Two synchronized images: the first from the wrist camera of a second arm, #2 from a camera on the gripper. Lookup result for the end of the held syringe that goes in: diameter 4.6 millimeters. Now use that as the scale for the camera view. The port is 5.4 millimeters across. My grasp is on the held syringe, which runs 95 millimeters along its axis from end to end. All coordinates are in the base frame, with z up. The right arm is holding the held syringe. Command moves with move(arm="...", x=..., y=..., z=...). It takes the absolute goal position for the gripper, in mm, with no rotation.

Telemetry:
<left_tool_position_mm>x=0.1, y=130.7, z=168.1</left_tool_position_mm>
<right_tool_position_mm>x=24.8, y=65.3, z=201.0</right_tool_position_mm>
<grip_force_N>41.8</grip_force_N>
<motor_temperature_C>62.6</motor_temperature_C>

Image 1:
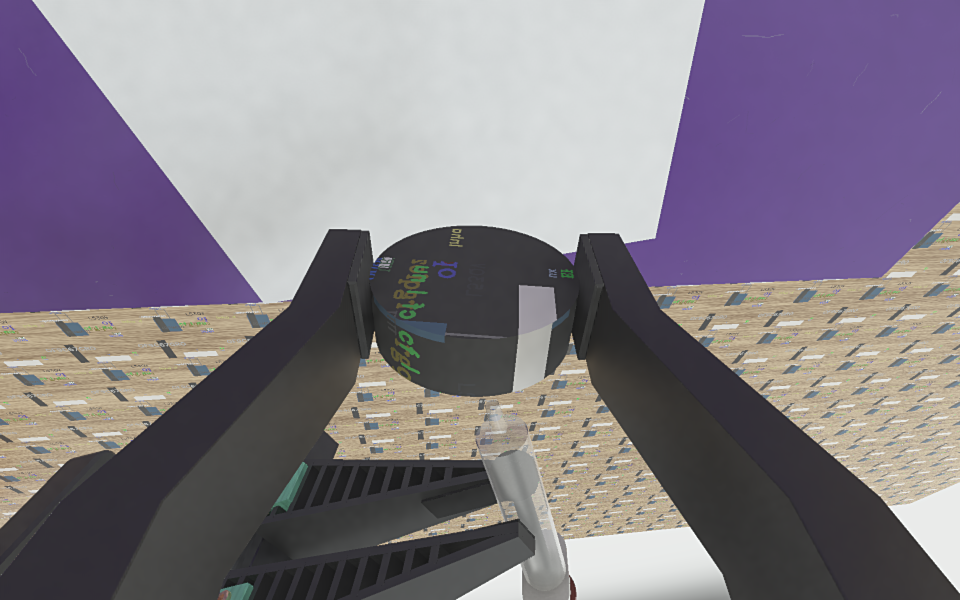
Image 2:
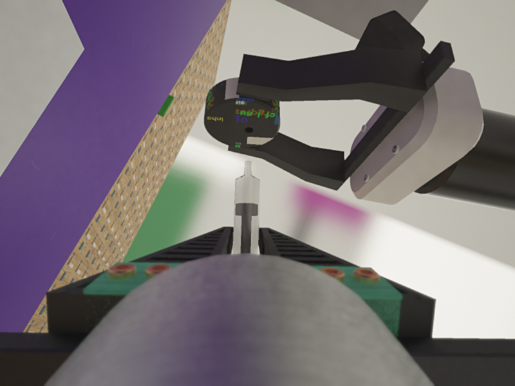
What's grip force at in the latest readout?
41.8 N
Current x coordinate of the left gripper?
0.1 mm
